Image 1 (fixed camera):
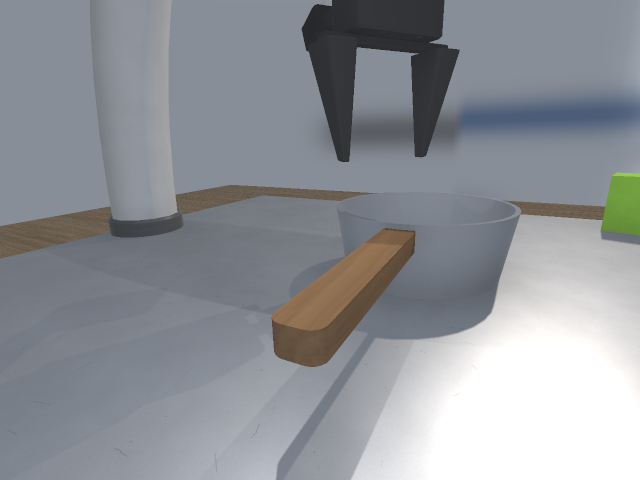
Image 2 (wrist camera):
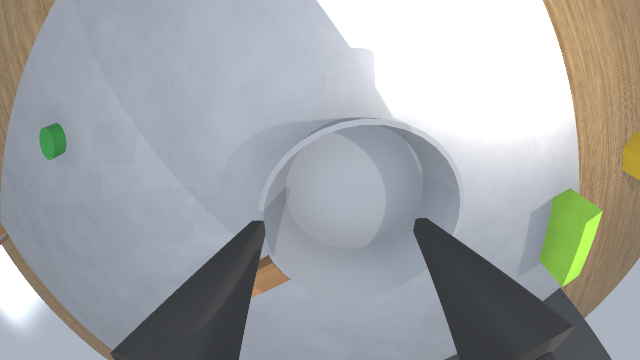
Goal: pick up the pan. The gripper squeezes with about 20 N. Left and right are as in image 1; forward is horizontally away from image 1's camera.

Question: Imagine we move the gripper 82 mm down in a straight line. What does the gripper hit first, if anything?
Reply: The pan
